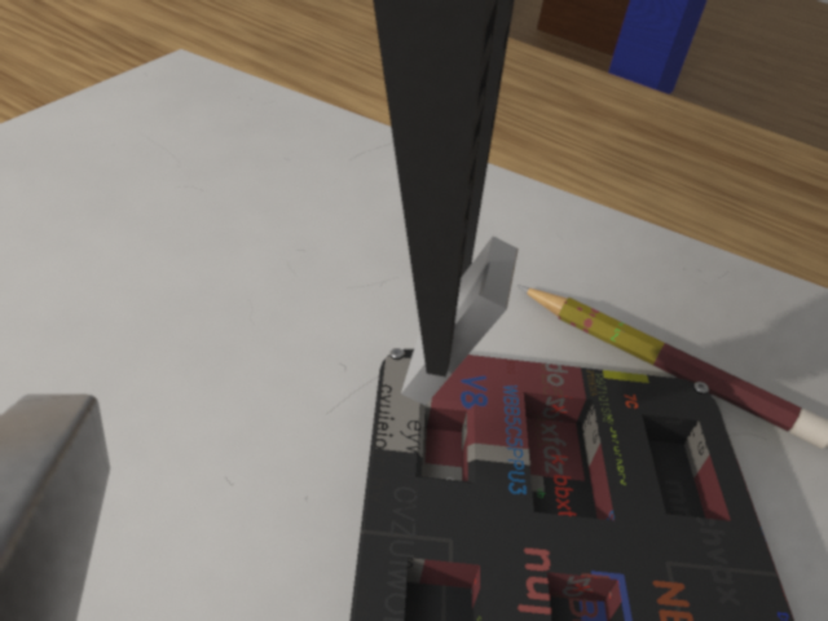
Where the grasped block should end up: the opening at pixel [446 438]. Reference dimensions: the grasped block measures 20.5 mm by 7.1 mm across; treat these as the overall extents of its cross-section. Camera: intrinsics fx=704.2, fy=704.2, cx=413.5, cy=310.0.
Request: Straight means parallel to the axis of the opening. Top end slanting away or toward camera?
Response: toward
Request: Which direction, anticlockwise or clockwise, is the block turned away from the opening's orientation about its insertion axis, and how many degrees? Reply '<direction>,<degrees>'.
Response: clockwise,9
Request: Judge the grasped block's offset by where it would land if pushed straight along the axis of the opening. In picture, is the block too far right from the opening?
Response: No
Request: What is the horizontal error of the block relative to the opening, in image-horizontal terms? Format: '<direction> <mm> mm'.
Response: left 11.1 mm
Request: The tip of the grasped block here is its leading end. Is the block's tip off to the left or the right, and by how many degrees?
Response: The left, 19°
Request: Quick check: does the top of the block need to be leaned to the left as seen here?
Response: Yes.
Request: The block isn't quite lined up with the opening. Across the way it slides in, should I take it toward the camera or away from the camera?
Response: away
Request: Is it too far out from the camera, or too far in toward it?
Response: Too far in toward the camera, 10.5 mm.
